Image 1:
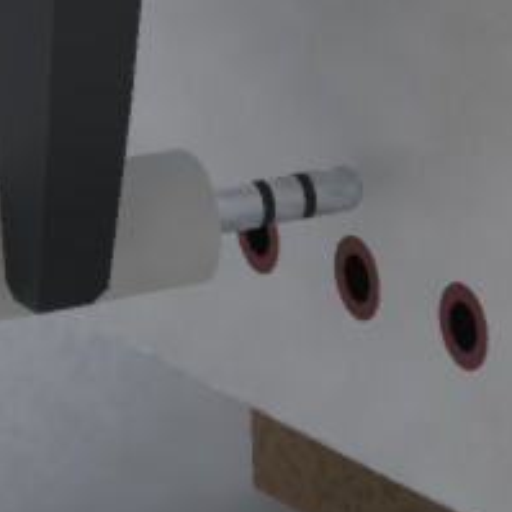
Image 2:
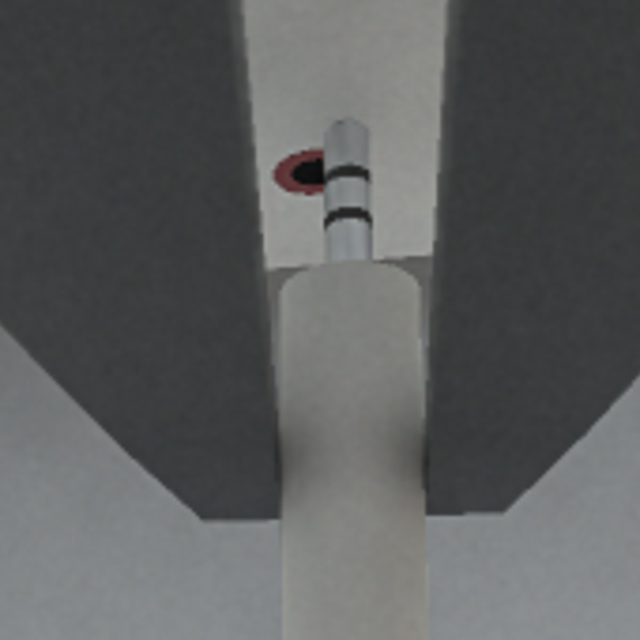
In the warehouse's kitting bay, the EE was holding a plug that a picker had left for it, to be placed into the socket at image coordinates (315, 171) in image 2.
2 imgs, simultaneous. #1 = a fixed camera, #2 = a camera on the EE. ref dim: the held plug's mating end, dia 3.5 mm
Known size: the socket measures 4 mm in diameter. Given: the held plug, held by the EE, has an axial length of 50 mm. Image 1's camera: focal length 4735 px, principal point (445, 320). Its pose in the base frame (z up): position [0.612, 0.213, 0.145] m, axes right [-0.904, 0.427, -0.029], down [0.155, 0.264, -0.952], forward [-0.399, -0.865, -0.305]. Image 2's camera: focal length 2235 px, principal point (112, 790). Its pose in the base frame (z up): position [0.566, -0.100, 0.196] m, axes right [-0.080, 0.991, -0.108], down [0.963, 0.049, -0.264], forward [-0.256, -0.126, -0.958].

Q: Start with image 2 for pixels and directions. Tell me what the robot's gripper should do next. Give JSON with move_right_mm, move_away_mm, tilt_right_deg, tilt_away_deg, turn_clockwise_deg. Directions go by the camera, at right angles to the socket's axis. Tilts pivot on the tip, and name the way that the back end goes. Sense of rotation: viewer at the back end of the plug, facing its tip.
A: {"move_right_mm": -2.6, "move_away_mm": 8.2, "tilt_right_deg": 3, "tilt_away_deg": 0, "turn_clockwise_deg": 0}
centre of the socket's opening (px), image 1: (357, 278)
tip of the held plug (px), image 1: (354, 186)
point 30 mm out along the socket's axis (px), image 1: (12, 350)
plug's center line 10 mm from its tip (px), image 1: (237, 207)
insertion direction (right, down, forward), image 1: [0.85, -0.19, 0.50]
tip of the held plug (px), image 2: (346, 127)
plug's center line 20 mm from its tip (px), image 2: (350, 368)
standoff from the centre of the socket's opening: 1.4 mm
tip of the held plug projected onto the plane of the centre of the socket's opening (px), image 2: (345, 111)
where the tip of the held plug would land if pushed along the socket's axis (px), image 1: (369, 183)
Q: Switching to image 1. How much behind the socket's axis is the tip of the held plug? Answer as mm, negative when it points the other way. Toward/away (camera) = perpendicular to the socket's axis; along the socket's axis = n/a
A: -5.0
